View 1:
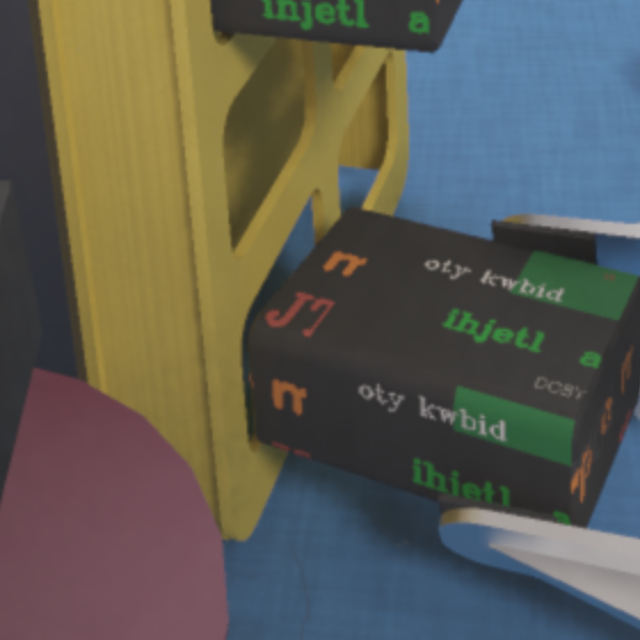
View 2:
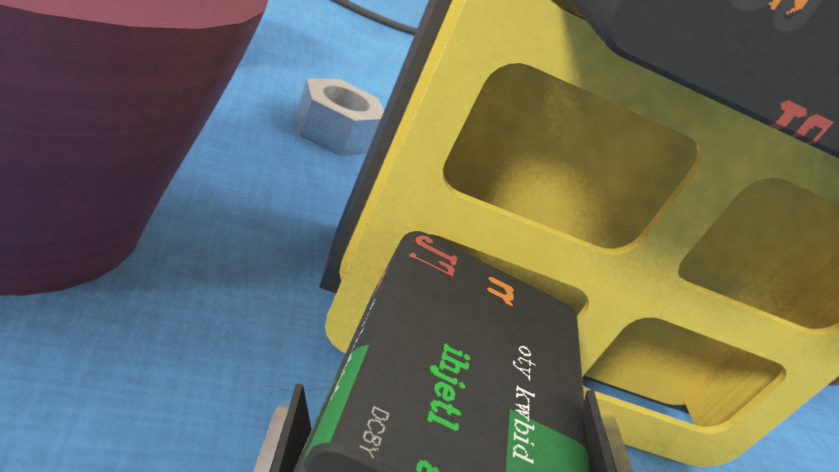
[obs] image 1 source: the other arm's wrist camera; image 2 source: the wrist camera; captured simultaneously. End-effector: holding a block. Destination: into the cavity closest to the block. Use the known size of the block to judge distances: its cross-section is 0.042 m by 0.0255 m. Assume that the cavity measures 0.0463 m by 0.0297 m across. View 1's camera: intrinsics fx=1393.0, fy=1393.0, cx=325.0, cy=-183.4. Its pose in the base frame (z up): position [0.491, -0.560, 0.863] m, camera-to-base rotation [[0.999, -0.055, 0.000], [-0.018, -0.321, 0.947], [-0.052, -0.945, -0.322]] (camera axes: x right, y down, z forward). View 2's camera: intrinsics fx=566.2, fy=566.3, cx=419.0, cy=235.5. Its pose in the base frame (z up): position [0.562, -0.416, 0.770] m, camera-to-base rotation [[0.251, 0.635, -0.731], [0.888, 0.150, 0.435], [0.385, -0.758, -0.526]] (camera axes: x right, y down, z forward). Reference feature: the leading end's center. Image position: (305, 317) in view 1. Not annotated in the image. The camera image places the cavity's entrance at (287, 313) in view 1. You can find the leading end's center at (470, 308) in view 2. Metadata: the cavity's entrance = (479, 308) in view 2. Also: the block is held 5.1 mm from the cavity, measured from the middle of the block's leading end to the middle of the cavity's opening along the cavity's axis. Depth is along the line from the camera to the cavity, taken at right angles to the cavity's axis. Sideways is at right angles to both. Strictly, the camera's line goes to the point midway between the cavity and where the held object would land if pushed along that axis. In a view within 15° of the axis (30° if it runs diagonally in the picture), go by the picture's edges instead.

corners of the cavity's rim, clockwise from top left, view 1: (321, 175), (328, 301), (250, 468), (238, 328)
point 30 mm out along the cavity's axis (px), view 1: (445, 339)
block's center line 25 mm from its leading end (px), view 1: (433, 353)
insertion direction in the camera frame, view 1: [-0.95, -0.05, 0.30]
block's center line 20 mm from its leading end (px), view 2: (459, 369)
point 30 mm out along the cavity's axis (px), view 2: (487, 412)
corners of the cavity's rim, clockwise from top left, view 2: (413, 226), (599, 295), (535, 377), (366, 320)
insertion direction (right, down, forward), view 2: [0.04, -0.55, 0.83]
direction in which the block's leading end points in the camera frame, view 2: [0.19, -0.49, 0.85]
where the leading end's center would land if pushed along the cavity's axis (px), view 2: (470, 293)
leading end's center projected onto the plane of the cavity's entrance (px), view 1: (279, 313)

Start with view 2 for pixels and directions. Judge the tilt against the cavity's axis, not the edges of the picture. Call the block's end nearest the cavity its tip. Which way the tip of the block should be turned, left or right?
It should be turned to the left.

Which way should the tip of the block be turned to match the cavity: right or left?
Left

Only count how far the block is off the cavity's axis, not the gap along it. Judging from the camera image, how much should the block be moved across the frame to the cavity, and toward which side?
2.1 mm toward the right

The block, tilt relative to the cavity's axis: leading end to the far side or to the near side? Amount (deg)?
far side, 5°

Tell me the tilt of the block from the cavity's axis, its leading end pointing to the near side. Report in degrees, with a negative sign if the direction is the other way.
-5

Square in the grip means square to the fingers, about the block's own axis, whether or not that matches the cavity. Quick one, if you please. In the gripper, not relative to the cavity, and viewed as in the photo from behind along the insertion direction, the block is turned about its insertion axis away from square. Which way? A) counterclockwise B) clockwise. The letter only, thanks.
B

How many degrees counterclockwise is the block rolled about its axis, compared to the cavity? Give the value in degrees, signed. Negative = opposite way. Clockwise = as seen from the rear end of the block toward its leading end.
-2

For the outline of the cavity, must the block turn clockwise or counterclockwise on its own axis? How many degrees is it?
counterclockwise, 2°

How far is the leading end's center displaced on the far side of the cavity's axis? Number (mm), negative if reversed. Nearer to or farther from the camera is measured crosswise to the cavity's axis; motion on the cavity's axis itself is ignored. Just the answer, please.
-4.7

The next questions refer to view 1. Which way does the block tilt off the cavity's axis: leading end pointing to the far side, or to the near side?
far side

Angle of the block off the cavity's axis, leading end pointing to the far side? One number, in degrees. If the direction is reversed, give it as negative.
7
